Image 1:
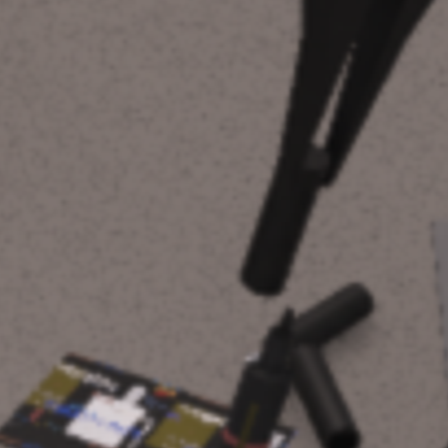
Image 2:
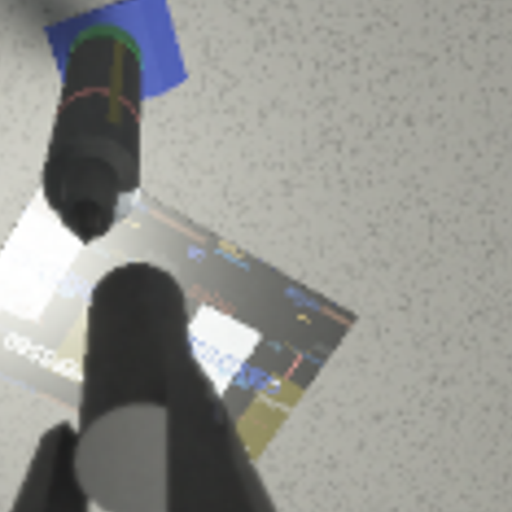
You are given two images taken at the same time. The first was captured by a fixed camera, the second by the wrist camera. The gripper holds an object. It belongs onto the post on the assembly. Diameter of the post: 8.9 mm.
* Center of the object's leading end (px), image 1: [261, 283]
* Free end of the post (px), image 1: [290, 309]
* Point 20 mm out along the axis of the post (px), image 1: [310, 250]
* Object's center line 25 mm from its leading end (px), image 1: [285, 212]
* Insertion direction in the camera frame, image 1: [-0.28, 0.77, 0.58]
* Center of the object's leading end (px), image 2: [137, 308]
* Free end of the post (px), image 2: [85, 235]
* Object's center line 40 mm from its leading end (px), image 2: [140, 442]
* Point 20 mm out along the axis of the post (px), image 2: [77, 299]
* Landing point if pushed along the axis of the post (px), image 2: [137, 304]
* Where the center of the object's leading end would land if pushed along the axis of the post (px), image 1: [260, 286]
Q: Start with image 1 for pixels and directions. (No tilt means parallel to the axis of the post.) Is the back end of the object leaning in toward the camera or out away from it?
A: toward
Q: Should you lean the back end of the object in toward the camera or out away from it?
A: away
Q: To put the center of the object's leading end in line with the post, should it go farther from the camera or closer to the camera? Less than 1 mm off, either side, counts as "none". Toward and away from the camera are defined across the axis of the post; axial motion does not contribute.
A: Closer
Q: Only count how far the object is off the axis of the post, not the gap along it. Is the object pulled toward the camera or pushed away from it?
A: pushed
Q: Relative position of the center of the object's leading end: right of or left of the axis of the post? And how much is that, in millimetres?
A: Left, 10.1 mm
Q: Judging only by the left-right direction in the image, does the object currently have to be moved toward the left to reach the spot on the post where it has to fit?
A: No
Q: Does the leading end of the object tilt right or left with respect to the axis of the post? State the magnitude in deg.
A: Left, 1°
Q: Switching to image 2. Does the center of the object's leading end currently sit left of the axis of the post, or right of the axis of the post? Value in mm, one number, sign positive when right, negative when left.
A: 7.8
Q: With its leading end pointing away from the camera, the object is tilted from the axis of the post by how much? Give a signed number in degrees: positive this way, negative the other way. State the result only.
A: 5
